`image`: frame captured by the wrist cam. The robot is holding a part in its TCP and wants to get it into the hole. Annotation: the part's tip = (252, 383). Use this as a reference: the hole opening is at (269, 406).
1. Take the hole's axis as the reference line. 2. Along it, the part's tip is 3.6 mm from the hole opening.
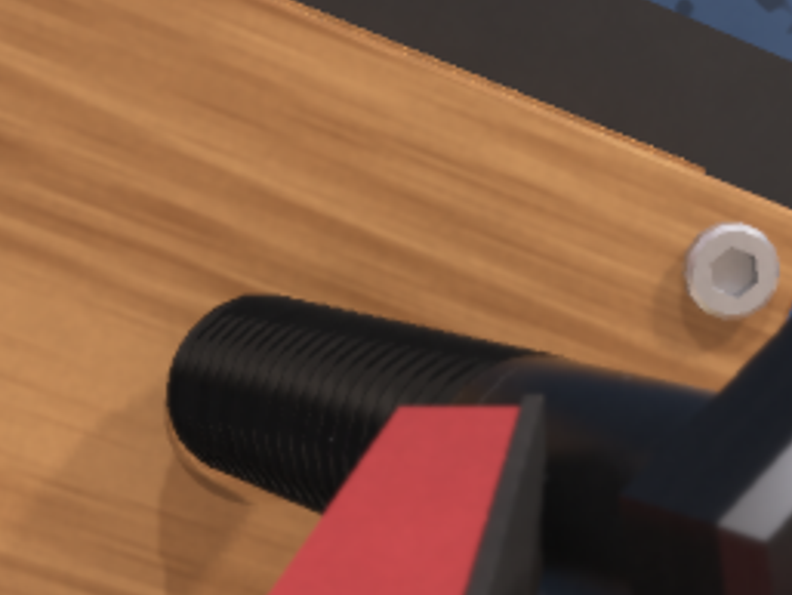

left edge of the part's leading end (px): (164, 392)
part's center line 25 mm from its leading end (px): (412, 433)
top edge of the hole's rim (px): (270, 306)
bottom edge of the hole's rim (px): (269, 505)
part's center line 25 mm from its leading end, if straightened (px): (246, 468)
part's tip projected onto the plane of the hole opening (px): (253, 373)
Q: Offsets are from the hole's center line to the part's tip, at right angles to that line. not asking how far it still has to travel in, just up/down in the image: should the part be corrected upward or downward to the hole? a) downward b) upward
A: a
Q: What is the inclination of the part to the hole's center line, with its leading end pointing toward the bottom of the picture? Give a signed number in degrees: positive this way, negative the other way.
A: 2
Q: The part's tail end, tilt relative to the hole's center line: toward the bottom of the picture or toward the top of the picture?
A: up
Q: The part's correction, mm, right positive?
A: 1.0 mm
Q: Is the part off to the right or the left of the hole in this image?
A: The left
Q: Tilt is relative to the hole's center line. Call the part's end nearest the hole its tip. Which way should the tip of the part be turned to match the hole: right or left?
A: Right
